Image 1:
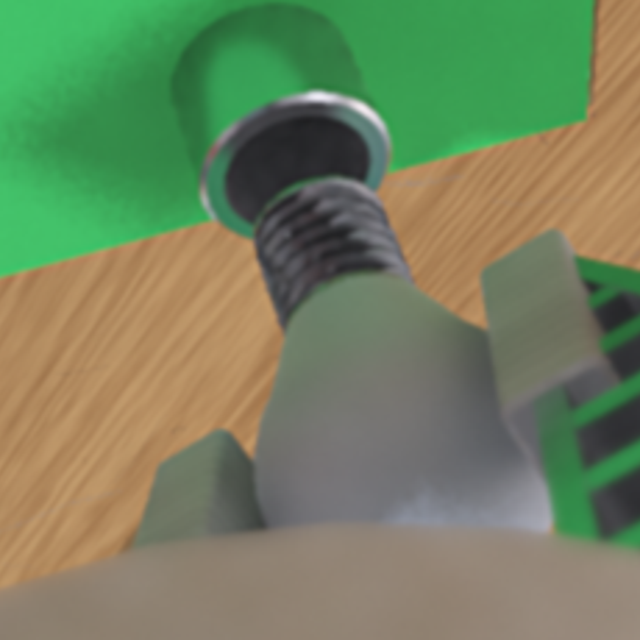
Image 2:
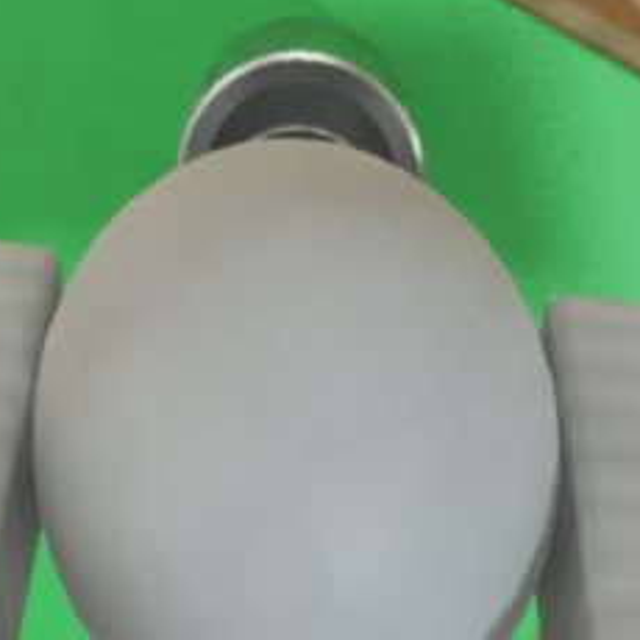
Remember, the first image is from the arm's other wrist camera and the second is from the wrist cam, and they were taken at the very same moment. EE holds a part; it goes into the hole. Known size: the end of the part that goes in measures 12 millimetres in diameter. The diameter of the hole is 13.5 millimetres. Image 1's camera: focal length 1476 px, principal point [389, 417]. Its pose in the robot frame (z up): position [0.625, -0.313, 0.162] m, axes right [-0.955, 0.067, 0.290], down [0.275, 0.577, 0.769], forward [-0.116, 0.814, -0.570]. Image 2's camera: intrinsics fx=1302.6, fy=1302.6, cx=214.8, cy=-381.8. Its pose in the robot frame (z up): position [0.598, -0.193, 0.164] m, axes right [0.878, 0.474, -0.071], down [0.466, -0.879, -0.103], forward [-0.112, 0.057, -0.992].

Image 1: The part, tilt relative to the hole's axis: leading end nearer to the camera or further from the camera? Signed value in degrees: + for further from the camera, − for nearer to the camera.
0

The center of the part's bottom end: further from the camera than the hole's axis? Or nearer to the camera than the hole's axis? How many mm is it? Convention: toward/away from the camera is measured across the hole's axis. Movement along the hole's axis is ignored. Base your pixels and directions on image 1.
0 mm

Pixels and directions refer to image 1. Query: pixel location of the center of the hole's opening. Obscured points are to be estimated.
[298, 174]

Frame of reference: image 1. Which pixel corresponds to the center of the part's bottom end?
[316, 224]

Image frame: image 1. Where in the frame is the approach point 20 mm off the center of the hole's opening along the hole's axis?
[360, 341]

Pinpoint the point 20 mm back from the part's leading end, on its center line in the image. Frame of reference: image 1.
[384, 401]

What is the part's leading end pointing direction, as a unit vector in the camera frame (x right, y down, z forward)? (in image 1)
[-0.29, -0.77, 0.57]

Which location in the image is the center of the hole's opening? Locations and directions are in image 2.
[300, 181]

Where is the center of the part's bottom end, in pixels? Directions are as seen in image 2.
[299, 215]

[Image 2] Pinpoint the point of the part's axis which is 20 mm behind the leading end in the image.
[294, 355]

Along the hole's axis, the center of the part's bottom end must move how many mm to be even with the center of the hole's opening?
6 mm

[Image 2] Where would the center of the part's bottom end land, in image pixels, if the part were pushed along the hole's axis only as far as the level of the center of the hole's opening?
[299, 182]

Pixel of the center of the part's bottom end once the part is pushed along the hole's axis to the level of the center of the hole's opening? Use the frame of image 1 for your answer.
[297, 174]
